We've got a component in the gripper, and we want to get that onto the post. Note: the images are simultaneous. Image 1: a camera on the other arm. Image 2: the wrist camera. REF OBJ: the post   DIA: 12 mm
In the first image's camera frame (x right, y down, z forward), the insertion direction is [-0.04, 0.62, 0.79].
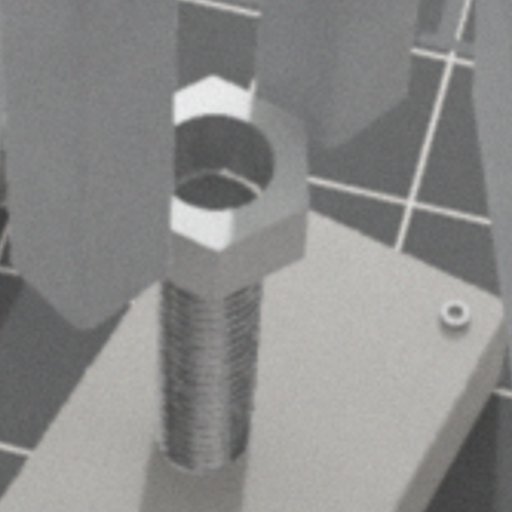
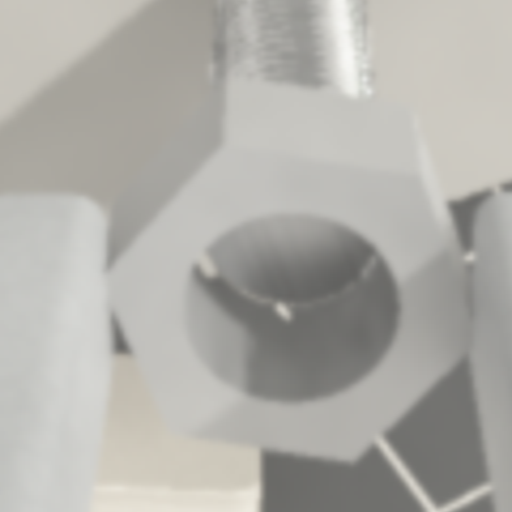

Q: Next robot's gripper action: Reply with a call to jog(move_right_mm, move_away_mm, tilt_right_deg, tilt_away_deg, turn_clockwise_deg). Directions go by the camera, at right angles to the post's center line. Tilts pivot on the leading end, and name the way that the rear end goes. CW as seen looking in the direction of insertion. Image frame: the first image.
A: jog(0.1, 0.1, 0, 0, 0)
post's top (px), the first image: (213, 216)
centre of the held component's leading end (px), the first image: (212, 216)
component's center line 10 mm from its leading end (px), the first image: (215, 162)
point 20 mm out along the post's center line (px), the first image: (218, 106)
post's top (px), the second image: (293, 227)
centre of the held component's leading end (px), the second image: (290, 229)
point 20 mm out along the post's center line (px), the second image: (295, 398)
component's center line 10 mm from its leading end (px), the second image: (291, 308)
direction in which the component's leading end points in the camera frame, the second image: [-0.01, -0.49, 0.87]
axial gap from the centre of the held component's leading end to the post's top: 0.2 mm
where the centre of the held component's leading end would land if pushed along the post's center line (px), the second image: (290, 228)
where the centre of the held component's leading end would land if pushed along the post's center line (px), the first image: (212, 217)

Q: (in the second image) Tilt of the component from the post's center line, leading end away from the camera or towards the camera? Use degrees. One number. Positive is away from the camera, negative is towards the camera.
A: -0.2
